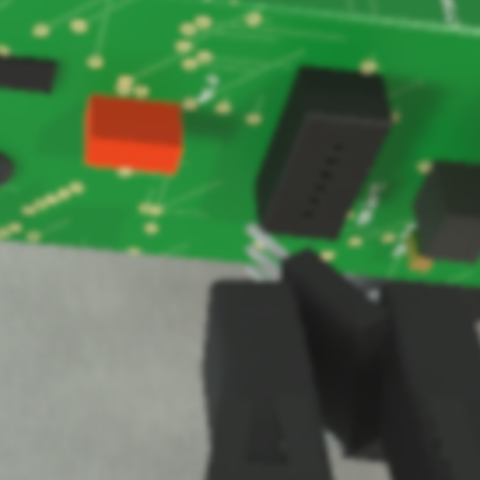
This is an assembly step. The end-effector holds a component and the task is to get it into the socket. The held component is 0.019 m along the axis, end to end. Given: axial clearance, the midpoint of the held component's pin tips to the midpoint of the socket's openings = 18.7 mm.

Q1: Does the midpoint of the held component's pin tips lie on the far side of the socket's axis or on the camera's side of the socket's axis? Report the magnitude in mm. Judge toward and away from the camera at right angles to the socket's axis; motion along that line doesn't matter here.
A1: 9 mm to the camera's side
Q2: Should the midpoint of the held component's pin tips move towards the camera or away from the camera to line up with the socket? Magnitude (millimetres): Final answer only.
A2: 9 mm away
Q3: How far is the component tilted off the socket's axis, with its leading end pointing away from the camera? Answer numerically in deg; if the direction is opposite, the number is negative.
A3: 11
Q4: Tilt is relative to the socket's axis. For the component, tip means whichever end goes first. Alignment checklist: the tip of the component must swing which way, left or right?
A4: right
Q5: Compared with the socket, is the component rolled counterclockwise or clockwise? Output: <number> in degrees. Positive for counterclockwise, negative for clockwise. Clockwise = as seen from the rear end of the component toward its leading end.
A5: 7
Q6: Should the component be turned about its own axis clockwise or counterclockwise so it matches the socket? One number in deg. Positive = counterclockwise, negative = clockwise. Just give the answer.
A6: -7
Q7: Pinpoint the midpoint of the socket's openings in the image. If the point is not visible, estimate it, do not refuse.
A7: (323, 182)
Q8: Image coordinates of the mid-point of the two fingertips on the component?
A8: (329, 329)
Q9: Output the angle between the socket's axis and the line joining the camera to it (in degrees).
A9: 52
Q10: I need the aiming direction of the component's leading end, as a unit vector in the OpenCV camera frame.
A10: [-0.49, -0.38, 0.78]
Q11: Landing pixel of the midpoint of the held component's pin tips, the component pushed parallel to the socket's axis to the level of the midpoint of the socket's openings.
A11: (235, 141)
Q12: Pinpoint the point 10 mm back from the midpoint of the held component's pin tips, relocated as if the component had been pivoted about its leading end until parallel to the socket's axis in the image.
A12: (258, 359)
